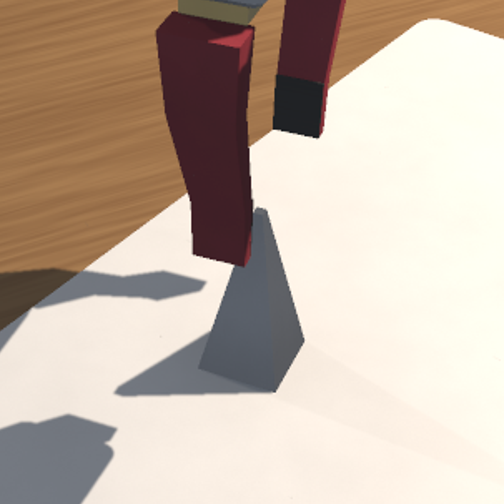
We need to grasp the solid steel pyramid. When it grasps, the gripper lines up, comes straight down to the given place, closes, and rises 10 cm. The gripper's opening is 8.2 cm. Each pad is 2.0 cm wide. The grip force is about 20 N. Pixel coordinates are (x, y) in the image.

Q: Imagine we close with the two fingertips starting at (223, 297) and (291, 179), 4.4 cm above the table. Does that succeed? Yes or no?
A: Yes
